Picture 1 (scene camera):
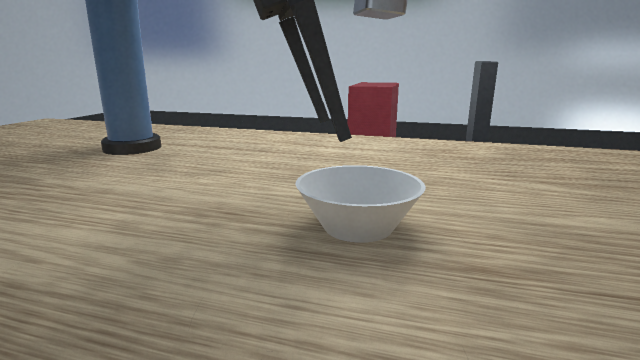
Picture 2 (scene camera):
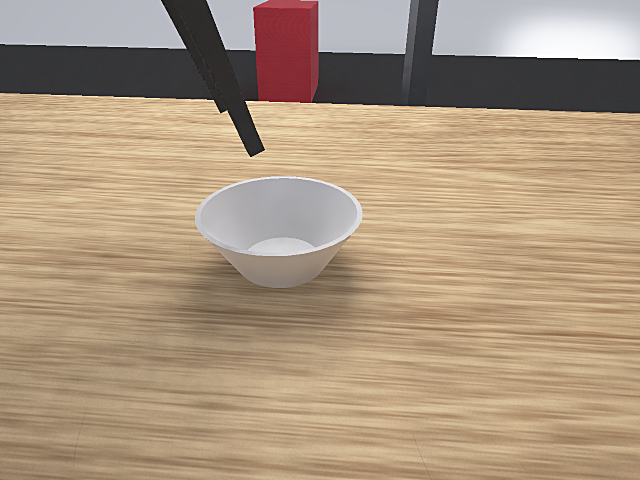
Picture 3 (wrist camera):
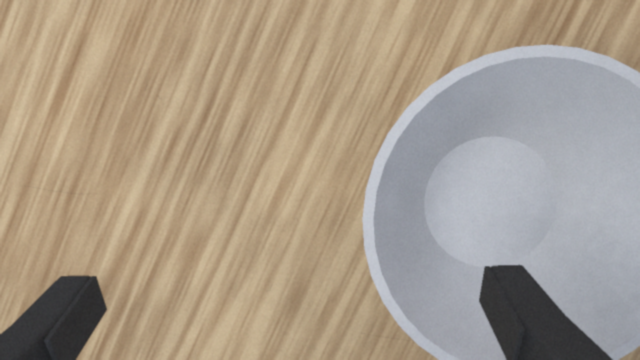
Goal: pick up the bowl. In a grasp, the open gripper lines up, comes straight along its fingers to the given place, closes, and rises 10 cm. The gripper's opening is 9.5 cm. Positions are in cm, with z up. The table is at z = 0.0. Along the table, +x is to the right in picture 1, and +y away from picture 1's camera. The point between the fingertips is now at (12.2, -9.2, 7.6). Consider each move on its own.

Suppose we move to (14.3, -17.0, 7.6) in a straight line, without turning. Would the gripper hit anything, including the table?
No

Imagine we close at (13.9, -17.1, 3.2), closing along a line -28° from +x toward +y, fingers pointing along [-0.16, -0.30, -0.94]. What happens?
A finger hits the bowl on the way in.
